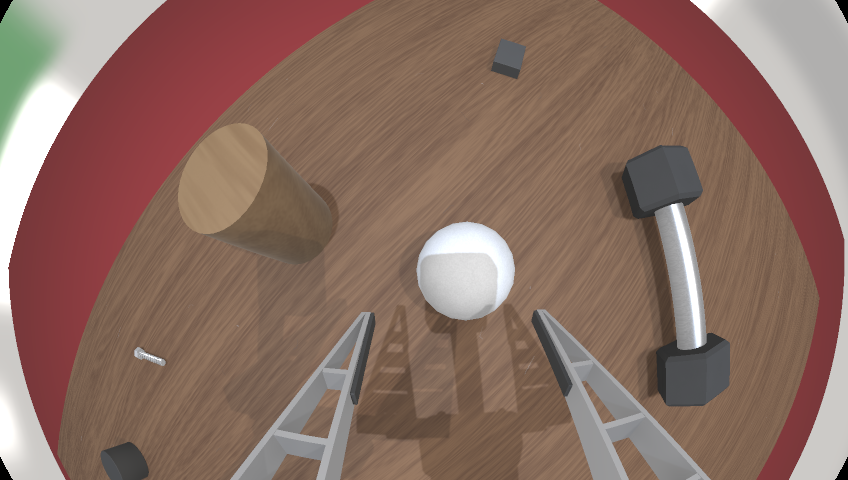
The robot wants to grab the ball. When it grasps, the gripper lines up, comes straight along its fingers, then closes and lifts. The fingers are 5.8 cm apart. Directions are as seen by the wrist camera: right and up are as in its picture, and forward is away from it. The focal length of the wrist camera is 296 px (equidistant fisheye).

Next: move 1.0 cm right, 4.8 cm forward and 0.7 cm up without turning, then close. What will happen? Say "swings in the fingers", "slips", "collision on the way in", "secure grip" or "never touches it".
secure grip

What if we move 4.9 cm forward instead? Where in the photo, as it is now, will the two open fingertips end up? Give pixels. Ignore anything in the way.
(390, 293) and (499, 293)

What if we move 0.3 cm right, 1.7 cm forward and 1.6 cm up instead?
(387, 268) and (526, 267)
